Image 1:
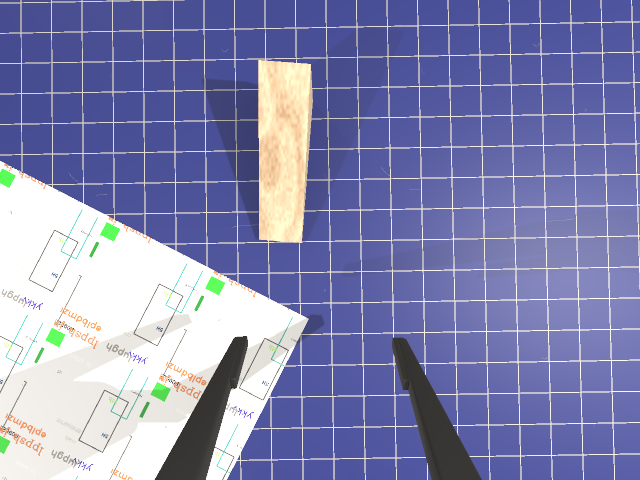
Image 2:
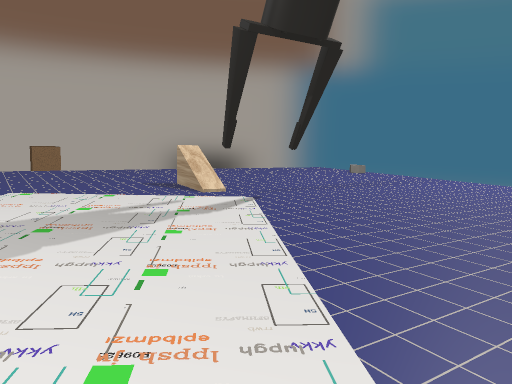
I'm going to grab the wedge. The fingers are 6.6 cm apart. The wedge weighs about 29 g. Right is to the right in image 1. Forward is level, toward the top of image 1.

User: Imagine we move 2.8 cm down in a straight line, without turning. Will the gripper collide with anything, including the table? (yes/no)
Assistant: no
